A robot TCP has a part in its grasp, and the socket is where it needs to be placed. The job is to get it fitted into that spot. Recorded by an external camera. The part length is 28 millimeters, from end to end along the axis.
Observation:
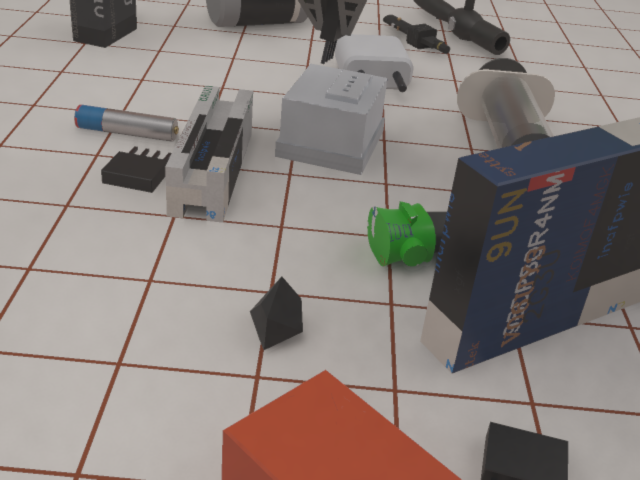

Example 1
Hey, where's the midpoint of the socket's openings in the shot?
(349, 83)
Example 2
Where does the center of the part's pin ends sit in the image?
(326, 60)
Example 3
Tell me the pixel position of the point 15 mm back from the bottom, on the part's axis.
(335, 25)
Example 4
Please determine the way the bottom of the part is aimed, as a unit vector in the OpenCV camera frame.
[-0.23, 0.89, 0.40]
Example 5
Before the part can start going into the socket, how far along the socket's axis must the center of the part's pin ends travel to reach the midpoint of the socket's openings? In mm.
11.7 mm
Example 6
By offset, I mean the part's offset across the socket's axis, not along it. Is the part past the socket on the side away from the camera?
No
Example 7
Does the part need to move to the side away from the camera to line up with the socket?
Yes
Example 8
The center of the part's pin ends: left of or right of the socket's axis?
Left
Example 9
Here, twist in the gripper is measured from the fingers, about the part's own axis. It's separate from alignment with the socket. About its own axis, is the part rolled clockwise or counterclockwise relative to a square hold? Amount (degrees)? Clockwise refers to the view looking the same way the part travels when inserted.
0.5° counterclockwise
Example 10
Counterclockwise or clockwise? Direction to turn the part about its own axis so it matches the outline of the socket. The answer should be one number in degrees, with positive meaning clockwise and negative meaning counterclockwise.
0.0
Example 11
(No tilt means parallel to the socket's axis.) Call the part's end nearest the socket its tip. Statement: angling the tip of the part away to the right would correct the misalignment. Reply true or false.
true
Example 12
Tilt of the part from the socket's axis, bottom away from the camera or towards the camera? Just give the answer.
Towards
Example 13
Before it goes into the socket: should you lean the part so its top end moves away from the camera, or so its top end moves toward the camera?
toward
